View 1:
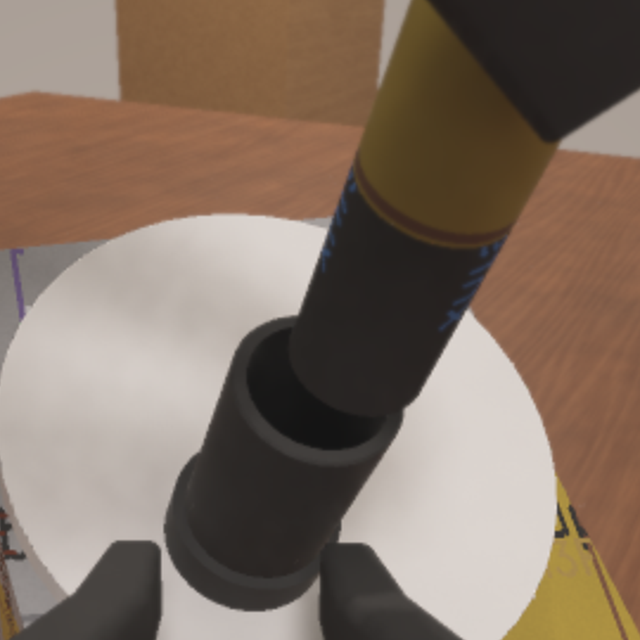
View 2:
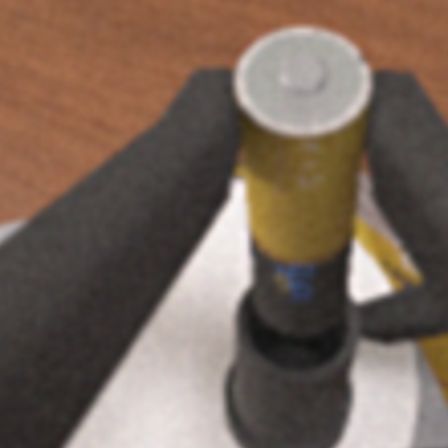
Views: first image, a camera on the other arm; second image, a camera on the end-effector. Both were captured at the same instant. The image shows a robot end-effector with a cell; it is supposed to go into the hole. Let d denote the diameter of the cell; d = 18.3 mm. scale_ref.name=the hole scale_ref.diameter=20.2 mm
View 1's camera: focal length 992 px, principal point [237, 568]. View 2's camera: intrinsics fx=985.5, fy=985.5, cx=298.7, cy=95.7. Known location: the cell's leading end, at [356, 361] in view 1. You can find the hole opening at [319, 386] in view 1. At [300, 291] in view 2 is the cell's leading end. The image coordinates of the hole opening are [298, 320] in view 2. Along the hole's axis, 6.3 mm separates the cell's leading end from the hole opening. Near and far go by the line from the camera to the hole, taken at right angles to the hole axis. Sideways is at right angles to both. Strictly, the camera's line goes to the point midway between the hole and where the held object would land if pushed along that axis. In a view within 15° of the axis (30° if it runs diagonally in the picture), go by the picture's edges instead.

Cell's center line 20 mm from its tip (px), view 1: [410, 243]
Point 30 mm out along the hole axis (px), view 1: [401, 220]
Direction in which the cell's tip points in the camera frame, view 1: [-0.20, 0.48, 0.85]
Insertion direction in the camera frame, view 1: [-0.22, 0.43, 0.87]
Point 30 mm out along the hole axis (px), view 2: [308, 241]
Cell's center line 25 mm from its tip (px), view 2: [301, 224]
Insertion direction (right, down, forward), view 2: [-0.06, 0.62, 0.78]
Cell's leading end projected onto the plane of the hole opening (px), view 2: [298, 306]
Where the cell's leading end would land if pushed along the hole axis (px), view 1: [341, 390]
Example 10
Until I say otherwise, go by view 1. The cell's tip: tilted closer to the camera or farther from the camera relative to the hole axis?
Closer
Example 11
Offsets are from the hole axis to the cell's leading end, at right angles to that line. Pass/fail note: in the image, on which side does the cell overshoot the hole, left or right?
Right
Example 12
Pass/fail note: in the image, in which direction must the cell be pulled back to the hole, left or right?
Left
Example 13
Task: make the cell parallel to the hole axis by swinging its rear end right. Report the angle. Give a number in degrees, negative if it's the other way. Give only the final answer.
2
